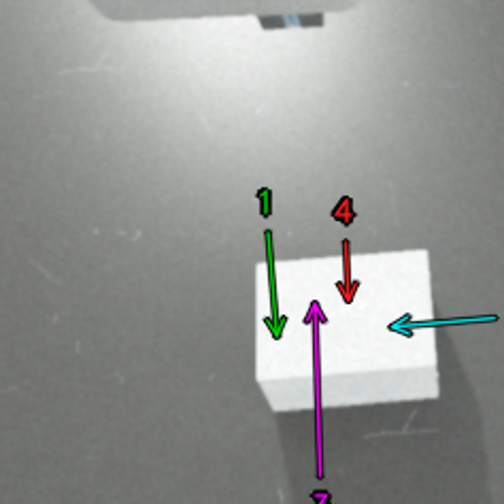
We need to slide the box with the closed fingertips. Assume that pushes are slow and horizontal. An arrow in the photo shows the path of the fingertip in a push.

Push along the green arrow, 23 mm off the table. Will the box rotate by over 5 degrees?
Yes
